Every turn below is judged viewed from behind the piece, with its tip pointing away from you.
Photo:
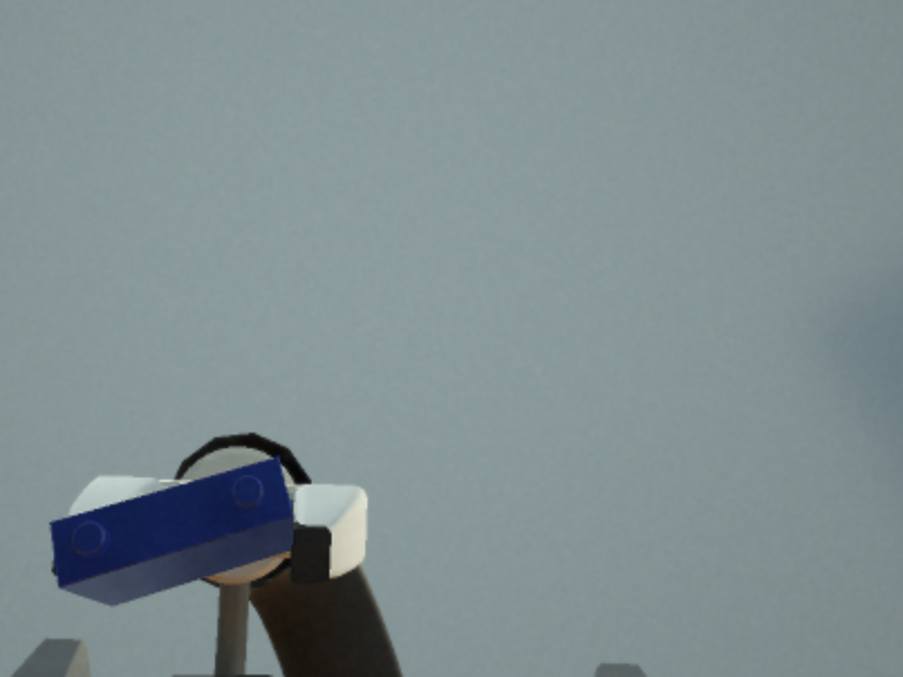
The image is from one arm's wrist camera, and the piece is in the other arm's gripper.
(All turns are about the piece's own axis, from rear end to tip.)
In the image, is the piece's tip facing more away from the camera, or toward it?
toward
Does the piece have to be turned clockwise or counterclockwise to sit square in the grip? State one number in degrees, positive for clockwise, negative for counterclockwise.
-18
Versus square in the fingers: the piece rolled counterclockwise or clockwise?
clockwise
